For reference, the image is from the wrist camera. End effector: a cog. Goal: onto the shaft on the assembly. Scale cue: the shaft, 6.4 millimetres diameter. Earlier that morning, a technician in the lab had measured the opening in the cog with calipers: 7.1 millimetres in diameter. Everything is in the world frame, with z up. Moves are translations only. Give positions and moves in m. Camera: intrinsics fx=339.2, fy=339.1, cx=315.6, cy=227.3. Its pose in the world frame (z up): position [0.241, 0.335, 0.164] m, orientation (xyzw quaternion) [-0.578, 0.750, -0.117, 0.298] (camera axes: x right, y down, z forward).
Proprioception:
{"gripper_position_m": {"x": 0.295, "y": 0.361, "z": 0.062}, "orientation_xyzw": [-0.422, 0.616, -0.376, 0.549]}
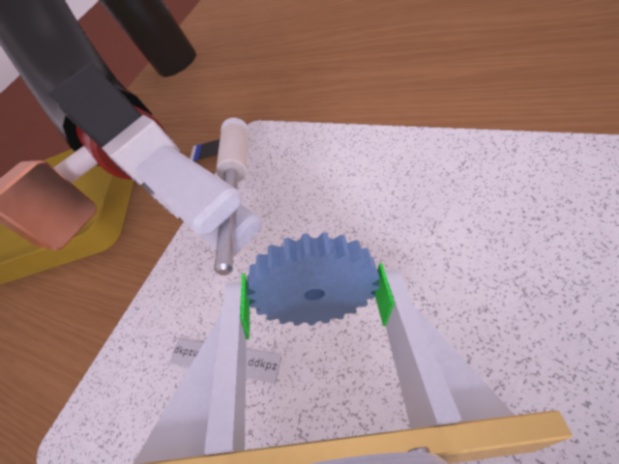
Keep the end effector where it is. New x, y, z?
{"x": 0.295, "y": 0.361, "z": 0.062}
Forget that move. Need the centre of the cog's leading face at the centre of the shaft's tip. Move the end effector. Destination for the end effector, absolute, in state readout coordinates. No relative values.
{"x": 0.300, "y": 0.389, "z": 0.073}
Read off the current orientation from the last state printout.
[-0.422, 0.616, -0.376, 0.549]
